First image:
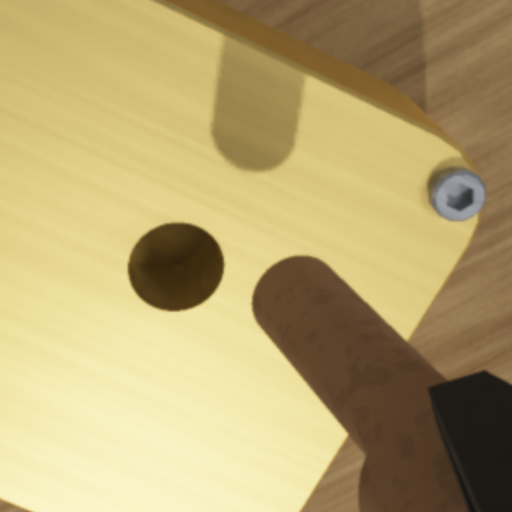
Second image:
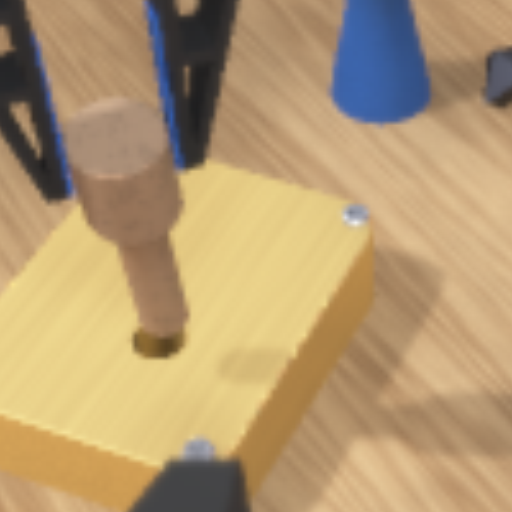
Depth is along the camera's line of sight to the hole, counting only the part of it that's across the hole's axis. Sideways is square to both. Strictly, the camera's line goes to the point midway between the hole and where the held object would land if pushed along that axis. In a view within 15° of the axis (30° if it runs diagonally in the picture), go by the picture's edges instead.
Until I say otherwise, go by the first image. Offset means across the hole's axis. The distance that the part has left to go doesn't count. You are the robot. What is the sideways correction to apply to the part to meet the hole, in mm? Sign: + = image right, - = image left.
-10.7 mm
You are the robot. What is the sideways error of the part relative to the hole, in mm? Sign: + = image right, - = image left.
+10.7 mm
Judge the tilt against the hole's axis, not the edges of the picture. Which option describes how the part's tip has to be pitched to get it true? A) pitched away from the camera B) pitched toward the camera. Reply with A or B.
A
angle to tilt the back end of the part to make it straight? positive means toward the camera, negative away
+4°
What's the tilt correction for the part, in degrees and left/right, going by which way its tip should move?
9° right
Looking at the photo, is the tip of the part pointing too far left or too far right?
It's pointing too far left.
